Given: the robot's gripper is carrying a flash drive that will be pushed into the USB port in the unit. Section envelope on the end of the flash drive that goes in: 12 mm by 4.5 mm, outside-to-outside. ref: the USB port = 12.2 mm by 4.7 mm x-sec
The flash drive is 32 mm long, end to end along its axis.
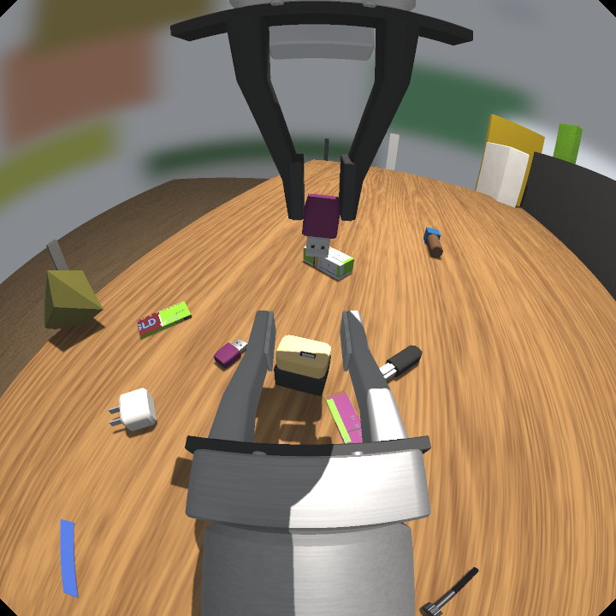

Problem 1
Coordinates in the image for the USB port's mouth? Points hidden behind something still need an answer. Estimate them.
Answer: [307, 355]
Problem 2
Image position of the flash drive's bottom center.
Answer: [316, 255]
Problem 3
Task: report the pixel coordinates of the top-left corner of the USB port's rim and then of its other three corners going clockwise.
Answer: [301, 351], [316, 354], [314, 359], [299, 355]
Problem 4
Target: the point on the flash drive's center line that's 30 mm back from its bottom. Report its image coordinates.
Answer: [323, 200]
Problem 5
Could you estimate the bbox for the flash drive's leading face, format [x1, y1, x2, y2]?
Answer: [305, 252, 327, 258]
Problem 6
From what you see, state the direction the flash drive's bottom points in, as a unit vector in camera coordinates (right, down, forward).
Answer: [-0.10, 0.83, 0.56]
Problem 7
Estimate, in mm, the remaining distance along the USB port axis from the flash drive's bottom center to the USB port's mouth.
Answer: 88 mm
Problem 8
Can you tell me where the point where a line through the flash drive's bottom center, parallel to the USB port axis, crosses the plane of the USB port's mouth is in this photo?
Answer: [309, 360]
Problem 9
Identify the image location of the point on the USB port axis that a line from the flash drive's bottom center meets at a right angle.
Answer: [313, 251]
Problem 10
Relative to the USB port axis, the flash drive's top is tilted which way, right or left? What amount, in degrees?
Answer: Right, 3°
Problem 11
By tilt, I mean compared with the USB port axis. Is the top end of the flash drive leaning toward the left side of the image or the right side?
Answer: Right side
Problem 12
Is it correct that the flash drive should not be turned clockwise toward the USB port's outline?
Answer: No
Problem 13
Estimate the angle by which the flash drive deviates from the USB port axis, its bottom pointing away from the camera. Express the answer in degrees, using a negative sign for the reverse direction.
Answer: -6
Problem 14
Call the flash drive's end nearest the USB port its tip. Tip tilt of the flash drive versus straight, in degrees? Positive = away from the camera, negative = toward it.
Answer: -6°
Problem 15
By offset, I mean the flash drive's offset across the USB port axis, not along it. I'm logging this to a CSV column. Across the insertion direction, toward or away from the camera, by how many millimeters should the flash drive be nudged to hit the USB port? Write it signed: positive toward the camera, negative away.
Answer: -5
